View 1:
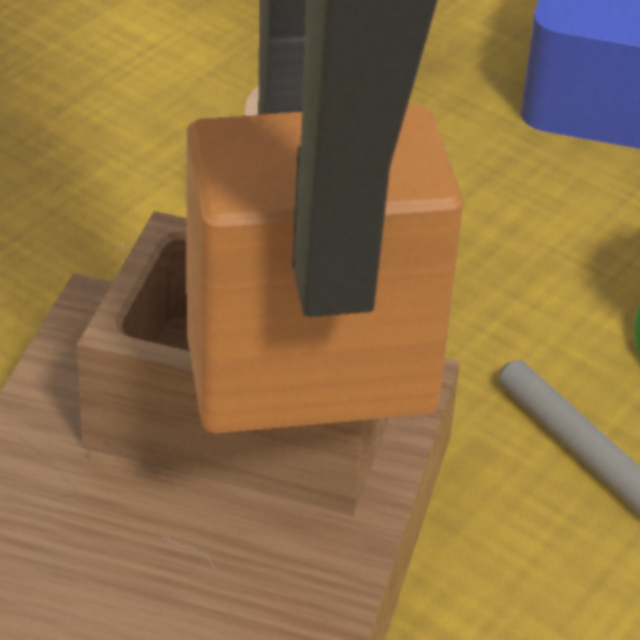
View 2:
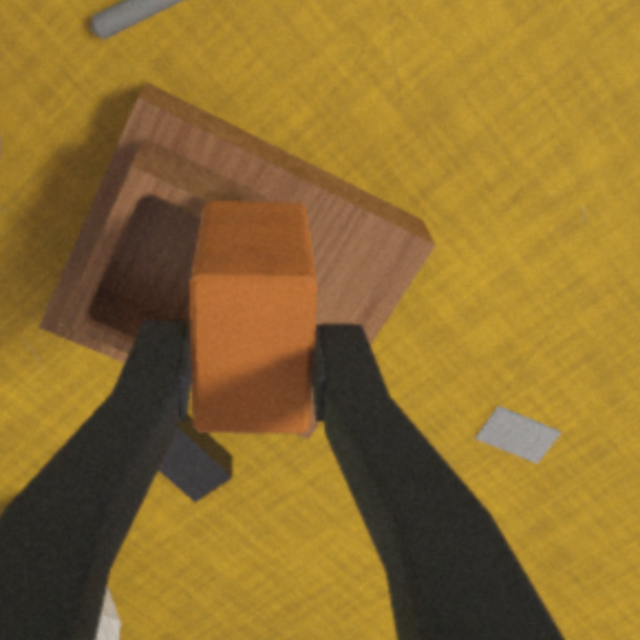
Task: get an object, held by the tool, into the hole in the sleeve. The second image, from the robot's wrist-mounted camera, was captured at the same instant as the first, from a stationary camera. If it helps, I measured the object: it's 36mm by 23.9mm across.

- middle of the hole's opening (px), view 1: (251, 303)
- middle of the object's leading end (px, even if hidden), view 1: (310, 372)
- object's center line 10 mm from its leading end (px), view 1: (313, 325)
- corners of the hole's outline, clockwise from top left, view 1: (170, 231), (382, 279), (341, 383), (115, 329)
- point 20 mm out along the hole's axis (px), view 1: (254, 210)
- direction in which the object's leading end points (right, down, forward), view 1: [-0.04, 0.78, 0.62]
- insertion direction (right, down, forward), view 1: [-0.04, 0.78, 0.62]
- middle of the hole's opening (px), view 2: (160, 279)
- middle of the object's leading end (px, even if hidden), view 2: (253, 271)
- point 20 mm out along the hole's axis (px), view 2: (150, 317)
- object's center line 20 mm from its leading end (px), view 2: (253, 309)
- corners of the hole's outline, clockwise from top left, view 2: (142, 192), (240, 238), (176, 358), (83, 318)
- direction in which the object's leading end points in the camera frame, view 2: [-0.02, -0.46, 0.89]
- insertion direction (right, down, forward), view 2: [-0.02, -0.46, 0.89]
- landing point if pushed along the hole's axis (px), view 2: (254, 260)
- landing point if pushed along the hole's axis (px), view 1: (308, 401)

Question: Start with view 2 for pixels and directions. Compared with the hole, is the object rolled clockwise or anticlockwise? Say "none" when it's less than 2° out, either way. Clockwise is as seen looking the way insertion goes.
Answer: anticlockwise

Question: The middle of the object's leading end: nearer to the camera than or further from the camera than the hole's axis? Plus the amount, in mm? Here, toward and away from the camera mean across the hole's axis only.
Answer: 9 mm nearer
